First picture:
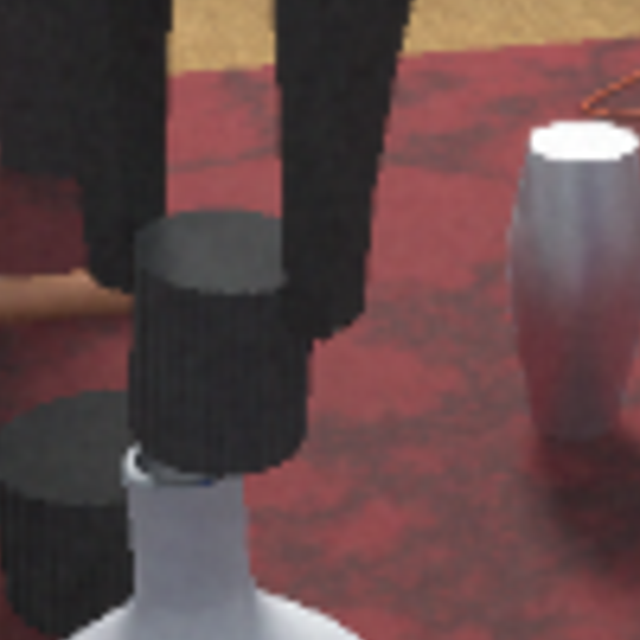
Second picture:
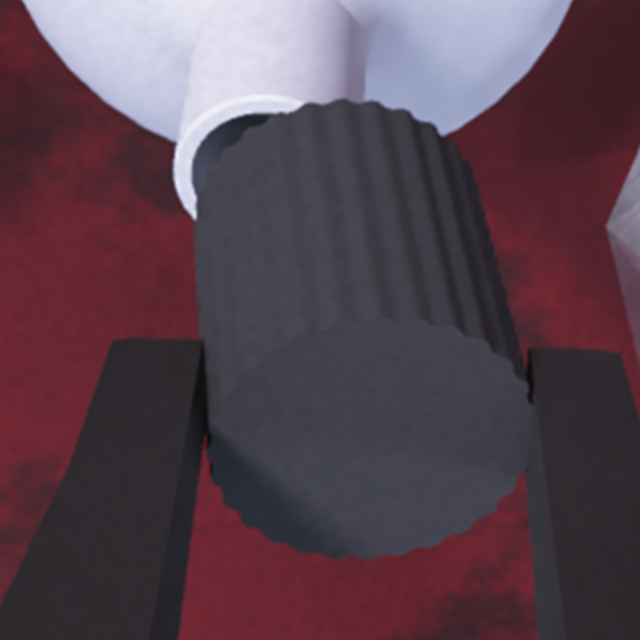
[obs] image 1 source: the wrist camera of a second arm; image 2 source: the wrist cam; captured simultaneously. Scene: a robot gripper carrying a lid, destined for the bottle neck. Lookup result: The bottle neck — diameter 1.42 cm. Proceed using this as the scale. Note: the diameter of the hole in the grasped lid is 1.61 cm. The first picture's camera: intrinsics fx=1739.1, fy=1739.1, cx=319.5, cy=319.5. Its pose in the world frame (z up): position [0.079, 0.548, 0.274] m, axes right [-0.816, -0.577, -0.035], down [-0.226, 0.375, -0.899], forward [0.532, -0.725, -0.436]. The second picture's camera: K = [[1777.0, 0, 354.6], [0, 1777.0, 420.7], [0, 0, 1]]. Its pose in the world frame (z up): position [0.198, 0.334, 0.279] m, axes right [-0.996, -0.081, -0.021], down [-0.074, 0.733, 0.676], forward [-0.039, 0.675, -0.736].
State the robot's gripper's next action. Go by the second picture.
Swing the lid's back end 7.0° left, pivoting on its leading end. Move the lid 5.4 mm left. Then guide it straight on.
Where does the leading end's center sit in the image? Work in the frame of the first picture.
(217, 427)
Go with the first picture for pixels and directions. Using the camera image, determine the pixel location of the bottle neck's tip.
(182, 457)
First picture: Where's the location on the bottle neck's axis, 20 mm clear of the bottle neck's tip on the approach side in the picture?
(170, 308)
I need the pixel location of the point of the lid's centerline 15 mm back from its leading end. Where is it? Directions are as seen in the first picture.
(222, 316)
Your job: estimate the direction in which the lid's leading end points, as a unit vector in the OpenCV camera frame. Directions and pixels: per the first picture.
[-0.07, 0.87, 0.49]
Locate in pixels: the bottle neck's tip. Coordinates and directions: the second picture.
(267, 178)
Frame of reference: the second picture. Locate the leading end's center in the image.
(337, 222)
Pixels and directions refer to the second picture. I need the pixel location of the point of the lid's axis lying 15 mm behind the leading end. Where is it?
(358, 355)
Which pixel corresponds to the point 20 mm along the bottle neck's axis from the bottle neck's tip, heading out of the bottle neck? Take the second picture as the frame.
(250, 350)
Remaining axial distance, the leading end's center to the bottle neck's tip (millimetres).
5.5 mm
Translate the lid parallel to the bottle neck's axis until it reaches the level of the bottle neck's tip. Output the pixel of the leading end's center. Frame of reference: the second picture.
(339, 178)
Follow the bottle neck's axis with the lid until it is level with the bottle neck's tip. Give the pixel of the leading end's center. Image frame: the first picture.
(220, 467)
